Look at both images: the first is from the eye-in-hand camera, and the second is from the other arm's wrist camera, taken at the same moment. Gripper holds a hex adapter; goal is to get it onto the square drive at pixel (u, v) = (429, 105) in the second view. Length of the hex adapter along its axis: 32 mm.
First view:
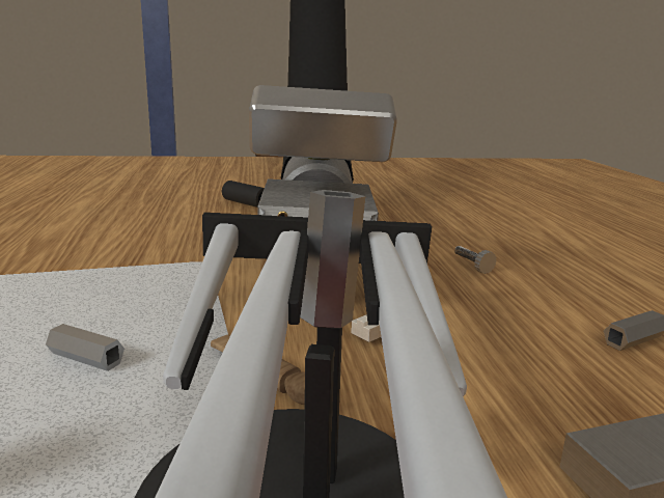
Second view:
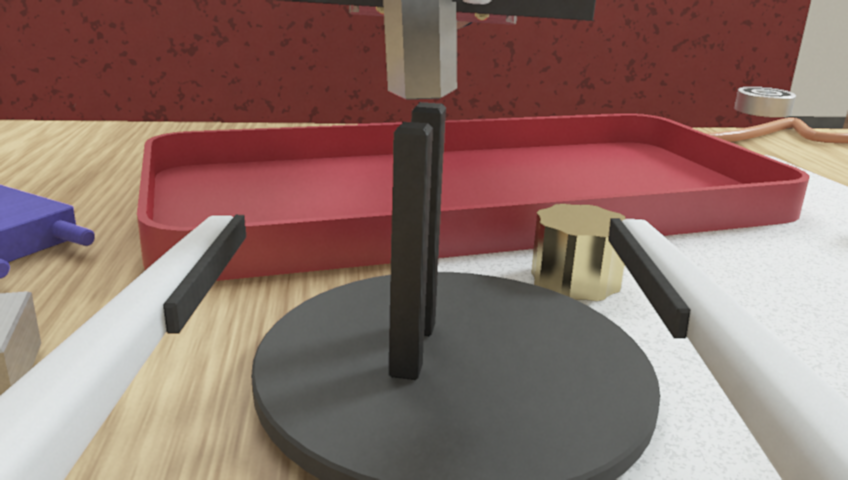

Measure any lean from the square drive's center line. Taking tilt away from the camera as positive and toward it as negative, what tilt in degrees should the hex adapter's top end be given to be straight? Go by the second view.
+5°
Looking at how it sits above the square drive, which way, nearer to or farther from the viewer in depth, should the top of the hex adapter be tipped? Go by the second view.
Away from the viewer
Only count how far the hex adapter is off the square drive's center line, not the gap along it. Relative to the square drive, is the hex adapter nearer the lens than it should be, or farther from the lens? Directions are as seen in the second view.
Nearer
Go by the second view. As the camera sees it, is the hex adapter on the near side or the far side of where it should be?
the near side
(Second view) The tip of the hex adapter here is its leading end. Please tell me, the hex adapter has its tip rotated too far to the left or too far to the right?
Too far to the right.
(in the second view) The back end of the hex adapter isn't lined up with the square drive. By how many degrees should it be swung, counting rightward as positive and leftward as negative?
+4°
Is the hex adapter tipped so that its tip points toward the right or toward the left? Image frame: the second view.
Its tip points toward the right.
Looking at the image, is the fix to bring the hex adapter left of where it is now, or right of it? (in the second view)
The fix is to bring it right.
